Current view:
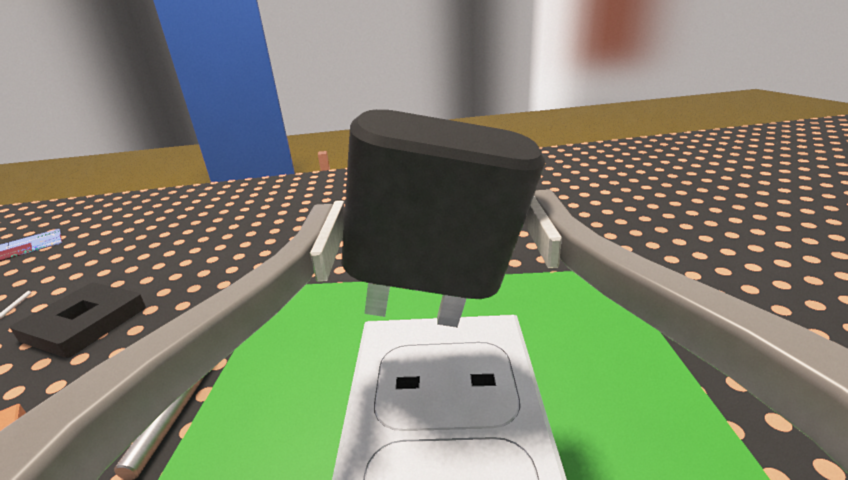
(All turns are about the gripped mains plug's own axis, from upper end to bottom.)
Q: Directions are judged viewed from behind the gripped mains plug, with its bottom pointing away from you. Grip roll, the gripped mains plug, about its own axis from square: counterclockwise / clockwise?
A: clockwise
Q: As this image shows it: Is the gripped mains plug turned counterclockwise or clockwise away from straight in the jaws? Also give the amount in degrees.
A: 3.4° clockwise
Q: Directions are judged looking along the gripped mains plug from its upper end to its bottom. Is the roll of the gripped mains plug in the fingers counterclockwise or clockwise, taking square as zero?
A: clockwise
